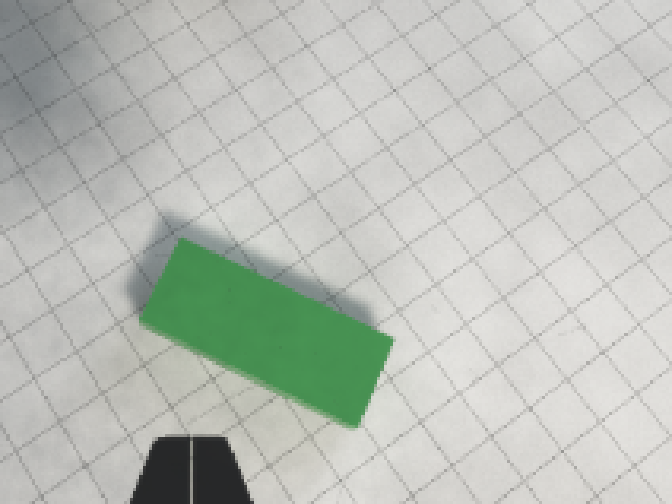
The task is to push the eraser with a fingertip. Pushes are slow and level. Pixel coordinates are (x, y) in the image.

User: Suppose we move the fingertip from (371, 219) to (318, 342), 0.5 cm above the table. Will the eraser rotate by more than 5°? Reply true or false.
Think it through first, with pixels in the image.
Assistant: In the image, it goes mostly down.
The center of mass is at (264, 332).
The push's line passes right of the center of mass.
Pushing down, right of the center of mass, turns it clockwise.
Answer: true
